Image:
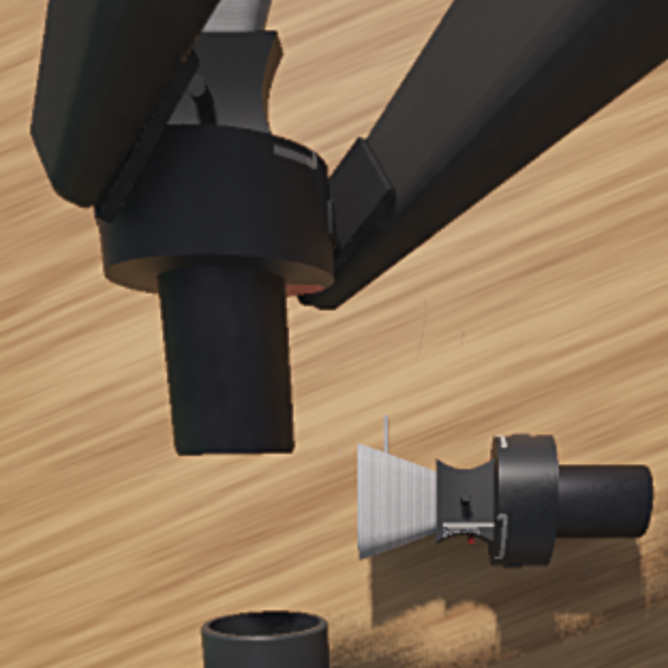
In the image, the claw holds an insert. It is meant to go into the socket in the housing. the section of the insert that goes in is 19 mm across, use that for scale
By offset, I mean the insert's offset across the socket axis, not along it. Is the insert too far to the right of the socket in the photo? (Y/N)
N

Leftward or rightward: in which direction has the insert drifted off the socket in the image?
Leftward

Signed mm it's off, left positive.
2.9 mm
